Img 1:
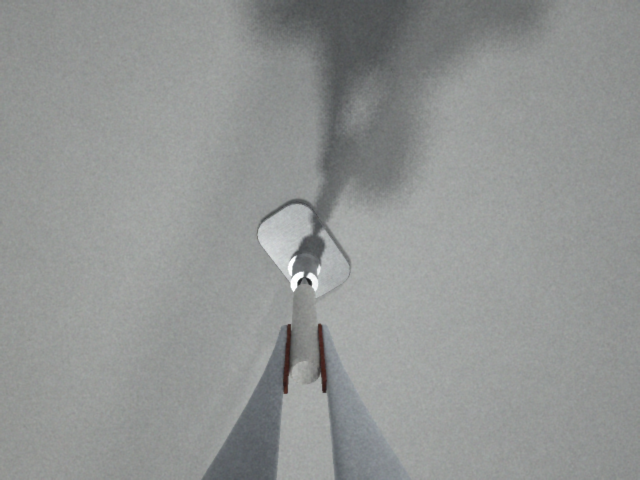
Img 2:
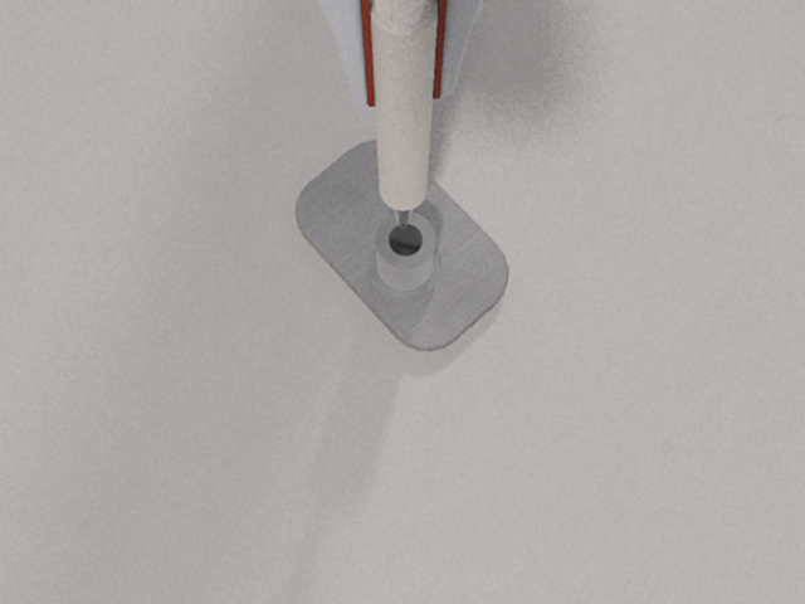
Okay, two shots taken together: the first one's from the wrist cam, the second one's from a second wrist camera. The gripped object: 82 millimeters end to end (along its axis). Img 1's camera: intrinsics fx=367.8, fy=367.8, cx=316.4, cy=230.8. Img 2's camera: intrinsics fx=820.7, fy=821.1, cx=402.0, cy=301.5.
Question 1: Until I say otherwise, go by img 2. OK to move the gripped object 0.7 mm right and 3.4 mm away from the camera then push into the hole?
Not yet. That move goes the wrong way. Swing the gripped object's back end 5.1° toward the camera, pivoting on its leading end. Move the gripped object 0.7 mm right and 3.4 mm toward the camera. Then guide it straight in.

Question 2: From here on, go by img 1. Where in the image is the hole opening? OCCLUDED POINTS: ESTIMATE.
[304, 284]

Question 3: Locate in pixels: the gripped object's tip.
[304, 278]

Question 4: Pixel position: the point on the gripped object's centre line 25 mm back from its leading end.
[304, 298]

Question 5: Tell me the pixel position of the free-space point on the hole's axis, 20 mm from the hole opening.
[304, 303]

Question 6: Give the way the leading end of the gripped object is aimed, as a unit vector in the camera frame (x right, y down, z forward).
[-0.04, -0.26, 0.97]

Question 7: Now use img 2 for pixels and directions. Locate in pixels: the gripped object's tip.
[403, 226]

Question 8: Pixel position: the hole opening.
[405, 239]

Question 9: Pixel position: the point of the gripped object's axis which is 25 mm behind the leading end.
[403, 178]

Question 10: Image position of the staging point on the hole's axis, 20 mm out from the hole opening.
[407, 210]

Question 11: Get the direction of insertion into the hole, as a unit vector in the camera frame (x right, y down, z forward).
[-0.01, 0.25, 0.97]

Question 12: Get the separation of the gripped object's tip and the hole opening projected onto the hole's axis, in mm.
0.2

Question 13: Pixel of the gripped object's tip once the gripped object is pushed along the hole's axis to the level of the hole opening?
[403, 227]

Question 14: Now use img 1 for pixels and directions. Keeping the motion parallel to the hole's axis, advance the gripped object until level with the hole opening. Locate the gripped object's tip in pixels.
[304, 278]

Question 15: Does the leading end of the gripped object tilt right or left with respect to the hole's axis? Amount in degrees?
0.1° left
